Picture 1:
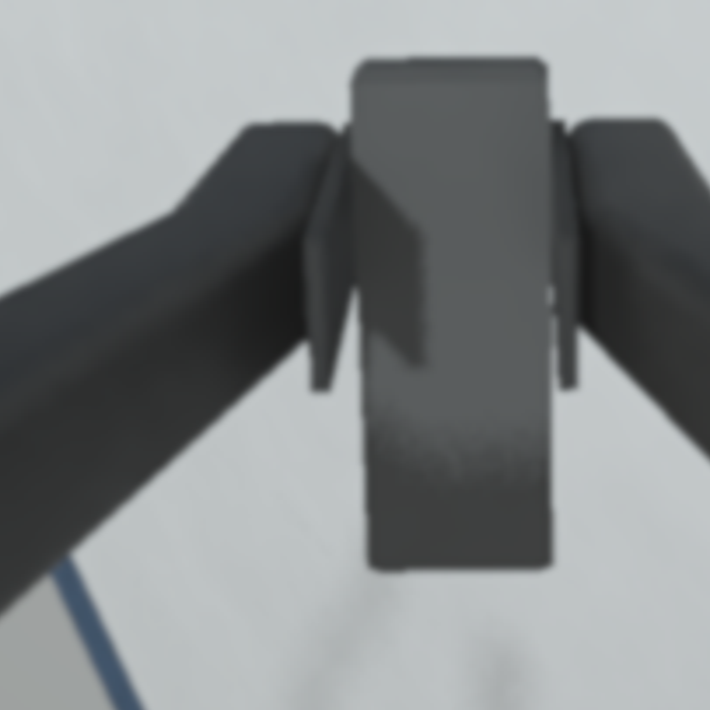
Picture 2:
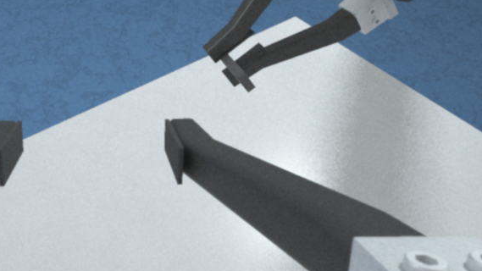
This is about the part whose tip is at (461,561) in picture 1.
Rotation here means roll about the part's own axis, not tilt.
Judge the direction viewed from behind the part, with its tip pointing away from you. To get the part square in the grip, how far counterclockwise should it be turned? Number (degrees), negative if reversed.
0
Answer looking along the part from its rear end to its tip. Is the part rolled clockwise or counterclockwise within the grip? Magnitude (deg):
0 deg
